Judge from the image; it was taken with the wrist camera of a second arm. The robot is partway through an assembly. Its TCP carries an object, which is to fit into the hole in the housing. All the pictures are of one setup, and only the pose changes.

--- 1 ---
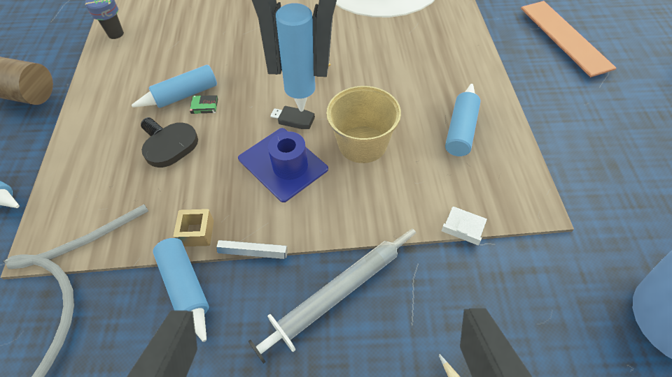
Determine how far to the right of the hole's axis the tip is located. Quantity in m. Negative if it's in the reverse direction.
0.012

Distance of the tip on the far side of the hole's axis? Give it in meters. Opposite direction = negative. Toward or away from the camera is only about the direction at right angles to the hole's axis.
-0.002

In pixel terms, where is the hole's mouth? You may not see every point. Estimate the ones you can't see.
(286, 145)

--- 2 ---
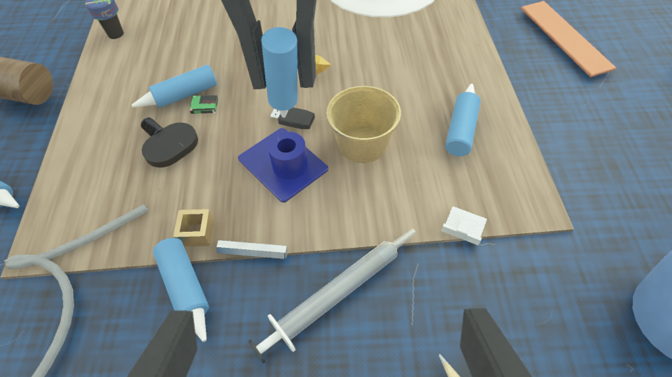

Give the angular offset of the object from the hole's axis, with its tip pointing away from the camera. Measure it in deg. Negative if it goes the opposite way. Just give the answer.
9.3

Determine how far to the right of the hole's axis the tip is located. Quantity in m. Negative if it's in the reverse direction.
0.001

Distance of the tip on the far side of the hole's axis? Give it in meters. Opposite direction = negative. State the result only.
0.005

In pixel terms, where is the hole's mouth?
(286, 145)

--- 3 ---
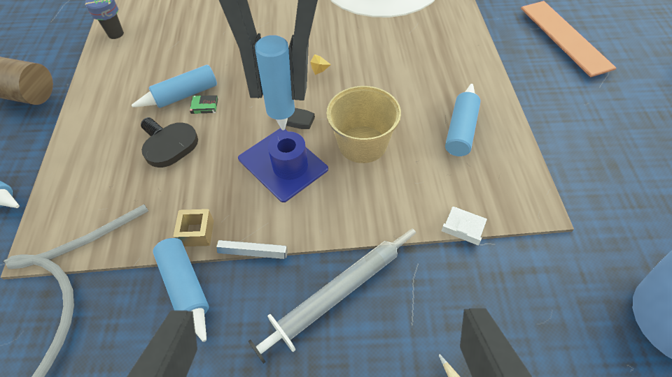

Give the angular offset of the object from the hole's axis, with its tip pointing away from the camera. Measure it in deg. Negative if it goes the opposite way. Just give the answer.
0.5

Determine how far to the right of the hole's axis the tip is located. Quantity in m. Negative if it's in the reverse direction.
0.000

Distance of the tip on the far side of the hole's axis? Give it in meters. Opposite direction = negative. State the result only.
0.005

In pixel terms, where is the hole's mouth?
(286, 145)

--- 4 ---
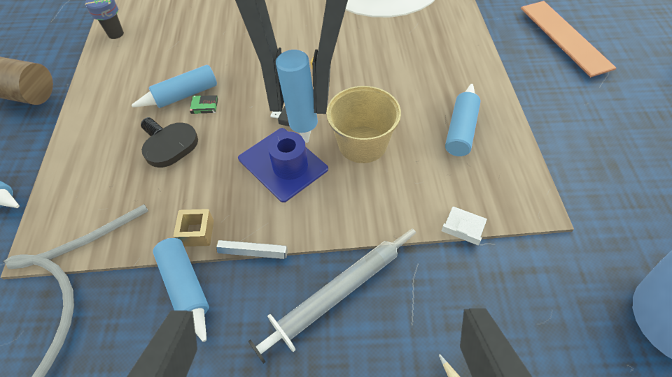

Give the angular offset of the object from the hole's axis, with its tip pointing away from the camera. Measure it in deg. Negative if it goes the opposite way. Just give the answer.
-1.0

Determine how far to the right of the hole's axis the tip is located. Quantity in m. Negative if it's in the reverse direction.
0.013

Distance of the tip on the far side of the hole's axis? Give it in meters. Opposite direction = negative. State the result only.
-0.004

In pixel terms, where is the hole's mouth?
(286, 145)

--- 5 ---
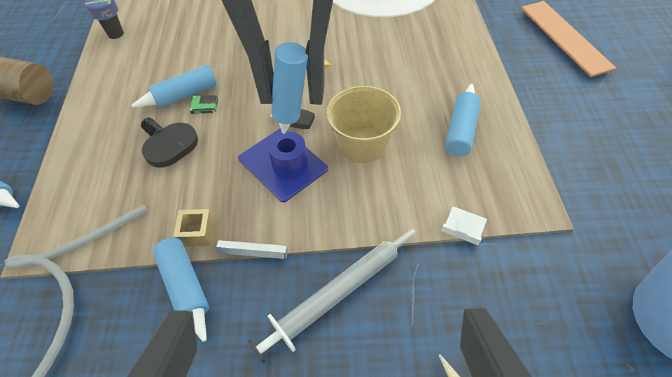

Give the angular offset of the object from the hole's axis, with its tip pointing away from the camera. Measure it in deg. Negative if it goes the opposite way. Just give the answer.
2.8

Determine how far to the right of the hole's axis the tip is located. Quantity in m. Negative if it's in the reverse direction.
0.000

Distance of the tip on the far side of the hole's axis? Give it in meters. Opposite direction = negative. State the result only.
0.004

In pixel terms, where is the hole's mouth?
(286, 145)

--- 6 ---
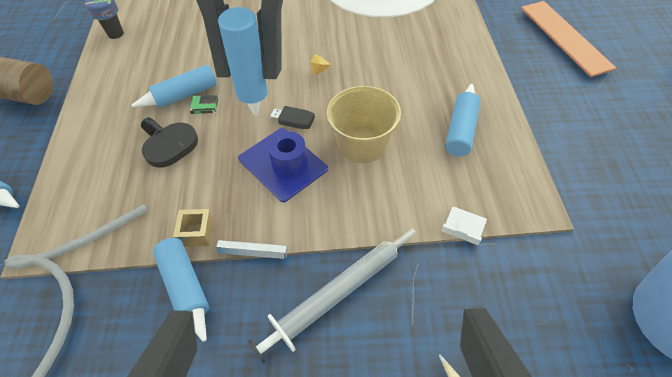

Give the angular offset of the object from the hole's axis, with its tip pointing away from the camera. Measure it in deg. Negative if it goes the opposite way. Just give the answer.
1.5

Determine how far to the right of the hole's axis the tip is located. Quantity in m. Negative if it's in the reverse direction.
-0.014

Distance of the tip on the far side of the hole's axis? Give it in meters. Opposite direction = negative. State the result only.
-0.003

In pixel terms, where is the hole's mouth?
(286, 145)

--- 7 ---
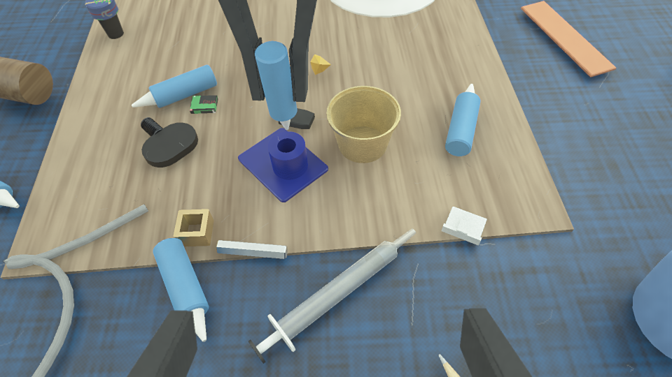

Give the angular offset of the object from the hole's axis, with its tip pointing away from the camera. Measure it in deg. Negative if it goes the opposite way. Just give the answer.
2.8

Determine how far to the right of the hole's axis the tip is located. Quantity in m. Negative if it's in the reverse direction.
0.002

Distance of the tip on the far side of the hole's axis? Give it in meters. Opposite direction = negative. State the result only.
0.009

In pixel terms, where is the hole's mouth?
(286, 145)

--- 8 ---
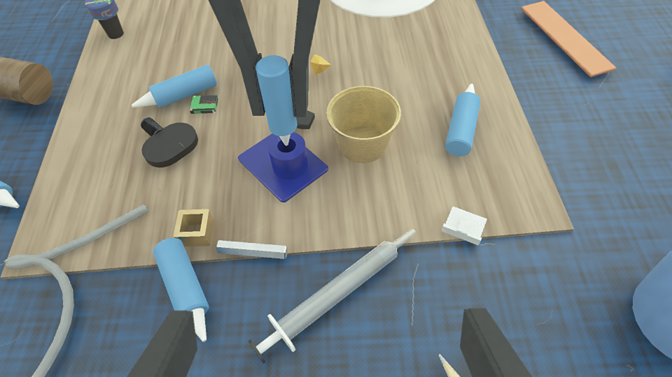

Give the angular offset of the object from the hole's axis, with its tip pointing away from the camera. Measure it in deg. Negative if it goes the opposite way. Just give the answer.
0.0

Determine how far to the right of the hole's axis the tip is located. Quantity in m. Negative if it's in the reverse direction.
0.000

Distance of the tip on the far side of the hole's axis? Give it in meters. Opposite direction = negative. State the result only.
0.000

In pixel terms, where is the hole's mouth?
(286, 145)
